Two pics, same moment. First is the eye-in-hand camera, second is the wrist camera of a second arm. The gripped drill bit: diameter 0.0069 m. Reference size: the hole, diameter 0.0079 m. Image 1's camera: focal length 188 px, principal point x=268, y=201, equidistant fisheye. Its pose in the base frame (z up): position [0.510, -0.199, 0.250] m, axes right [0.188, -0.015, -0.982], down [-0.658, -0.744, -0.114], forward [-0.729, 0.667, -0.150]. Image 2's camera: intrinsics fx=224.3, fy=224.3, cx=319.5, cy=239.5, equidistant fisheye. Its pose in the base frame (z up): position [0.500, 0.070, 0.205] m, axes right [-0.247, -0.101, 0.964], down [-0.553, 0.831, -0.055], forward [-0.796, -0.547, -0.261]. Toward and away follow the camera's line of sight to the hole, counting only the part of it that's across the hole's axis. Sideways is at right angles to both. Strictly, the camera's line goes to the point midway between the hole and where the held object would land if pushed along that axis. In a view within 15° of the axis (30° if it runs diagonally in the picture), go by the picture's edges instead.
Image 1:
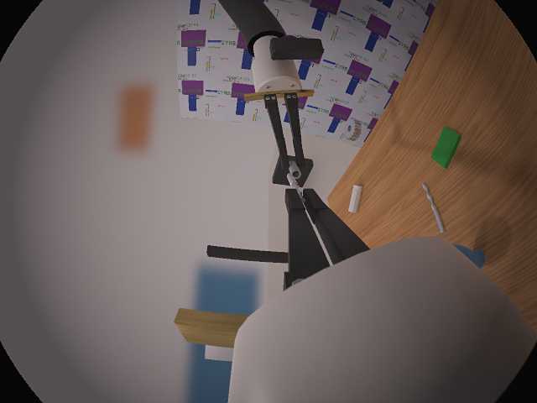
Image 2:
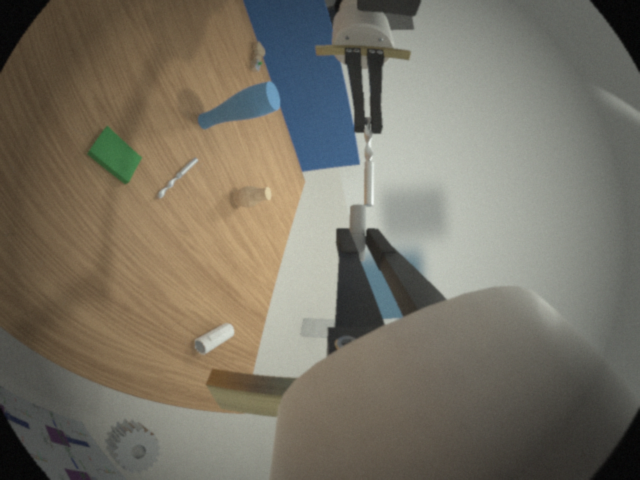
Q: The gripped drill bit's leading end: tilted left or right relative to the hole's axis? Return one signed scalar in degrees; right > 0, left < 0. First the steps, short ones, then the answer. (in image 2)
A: Leading end at x=368, y=205
50 mm back along its center line: x=368, y=145
If it were straight, that would be at x=367, y=149
The difference has a component of 0.9 px right
At about 1.26 px/mm, that's 0.9 / 1.26 = 0.7 mm
Its tail end leans asin(0.7 / 50) = 1° that way, so its leading end points left
Answer: -1
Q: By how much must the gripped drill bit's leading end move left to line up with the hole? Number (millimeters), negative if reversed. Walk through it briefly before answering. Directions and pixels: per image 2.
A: Leading end at x=368, y=205, hole at x=358, y=207
Gap along the axis ≈ 2.0 mm
Pushed straight in, it lands at x=368, y=208
Its miss has a component of 10.5 px right
Scale that way ≈ 1.41 px/mm
Offset = 10.5 / 1.41 = 7.4 mm
Answer: 7.4
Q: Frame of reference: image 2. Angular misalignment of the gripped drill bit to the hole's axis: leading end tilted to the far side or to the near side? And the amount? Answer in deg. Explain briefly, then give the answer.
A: Leading end at x=368, y=205
50 mm back along its center line: x=368, y=145
If it were straight, that would be at x=367, y=149
The difference has a component of 4.6 px to the near side
At about 0.75 px/mm, that's 4.6 / 0.75 = 6.1 mm
Its tail end leans asin(6.1 / 50) = 7° that way, so its leading end points to the far side
Answer: far side, 7°
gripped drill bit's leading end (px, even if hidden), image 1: x=289, y=175
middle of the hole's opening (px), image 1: x=296, y=174
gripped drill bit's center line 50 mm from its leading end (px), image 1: x=296, y=189
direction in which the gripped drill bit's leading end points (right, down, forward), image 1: [-0.01, -0.36, 0.93]
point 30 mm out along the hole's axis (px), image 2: x=358, y=170
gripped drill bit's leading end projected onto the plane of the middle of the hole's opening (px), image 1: x=289, y=175
